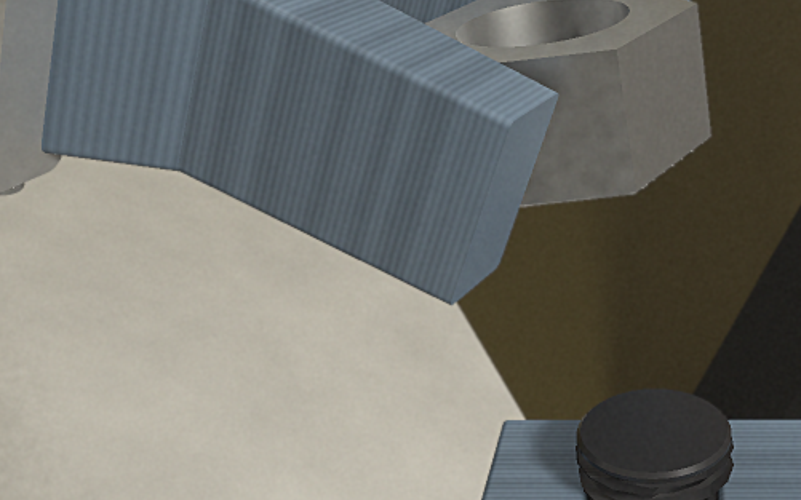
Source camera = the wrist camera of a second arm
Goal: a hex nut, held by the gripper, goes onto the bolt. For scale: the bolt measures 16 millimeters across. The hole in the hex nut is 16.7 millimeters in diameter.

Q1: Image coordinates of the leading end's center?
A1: (564, 155)

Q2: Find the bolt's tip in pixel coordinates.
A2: (654, 428)

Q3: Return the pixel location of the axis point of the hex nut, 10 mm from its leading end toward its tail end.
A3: (548, 58)

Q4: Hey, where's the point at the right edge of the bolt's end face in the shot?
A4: (727, 425)

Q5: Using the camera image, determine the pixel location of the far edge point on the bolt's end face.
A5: (650, 388)

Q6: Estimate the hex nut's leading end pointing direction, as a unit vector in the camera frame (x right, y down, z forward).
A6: [0.11, 0.88, 0.47]

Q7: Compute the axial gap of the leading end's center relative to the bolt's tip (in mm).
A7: 23 mm

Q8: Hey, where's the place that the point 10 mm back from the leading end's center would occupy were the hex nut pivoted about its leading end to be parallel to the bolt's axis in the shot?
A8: (559, 58)

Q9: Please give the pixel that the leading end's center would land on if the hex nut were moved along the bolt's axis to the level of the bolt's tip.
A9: (574, 347)

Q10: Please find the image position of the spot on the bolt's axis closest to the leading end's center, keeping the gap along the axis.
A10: (651, 221)

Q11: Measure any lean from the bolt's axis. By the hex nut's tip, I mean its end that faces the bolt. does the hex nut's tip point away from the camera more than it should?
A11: no

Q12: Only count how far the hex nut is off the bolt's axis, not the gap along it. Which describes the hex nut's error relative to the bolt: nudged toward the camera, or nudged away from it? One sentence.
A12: It's nudged away from the camera.

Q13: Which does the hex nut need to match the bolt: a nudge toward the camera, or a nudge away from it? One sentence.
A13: It needs a nudge toward the camera.

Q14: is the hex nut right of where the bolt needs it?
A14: no

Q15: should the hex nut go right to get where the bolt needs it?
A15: yes

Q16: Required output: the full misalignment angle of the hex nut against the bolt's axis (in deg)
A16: 7°
